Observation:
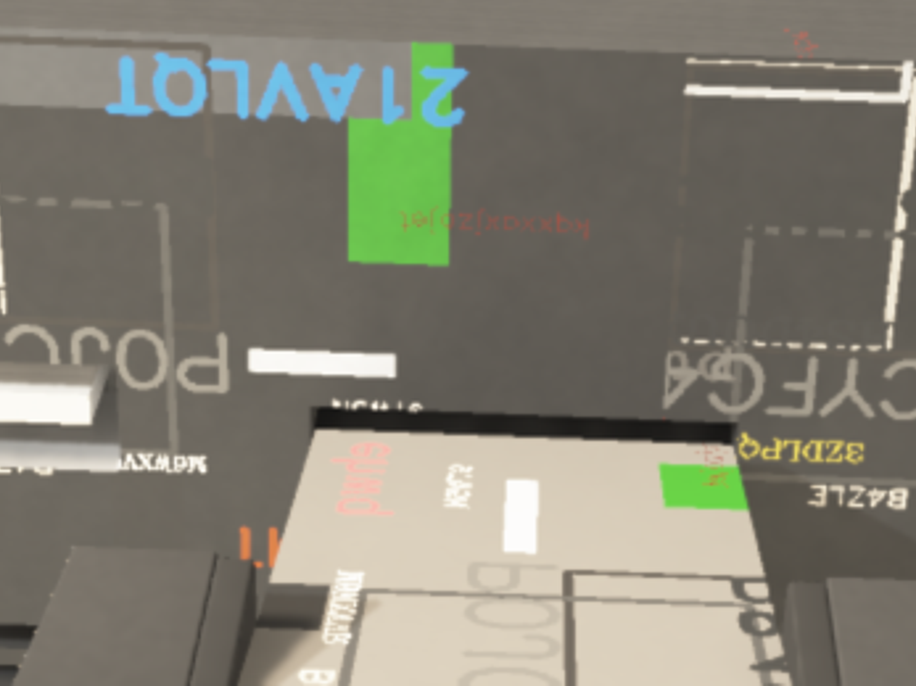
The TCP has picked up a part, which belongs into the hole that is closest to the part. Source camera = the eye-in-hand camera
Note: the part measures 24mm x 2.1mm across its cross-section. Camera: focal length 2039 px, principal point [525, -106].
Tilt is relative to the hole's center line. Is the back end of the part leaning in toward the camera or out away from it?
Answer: toward
